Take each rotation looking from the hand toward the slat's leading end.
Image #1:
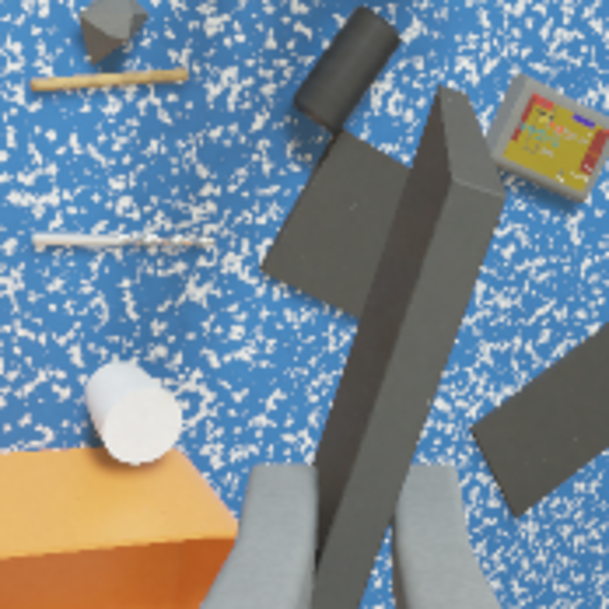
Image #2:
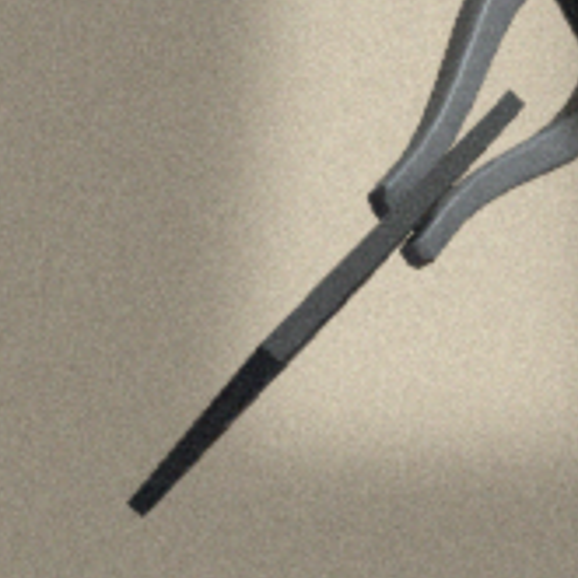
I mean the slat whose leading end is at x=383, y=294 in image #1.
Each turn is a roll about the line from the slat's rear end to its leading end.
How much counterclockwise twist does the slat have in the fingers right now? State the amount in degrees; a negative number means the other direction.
-18.0
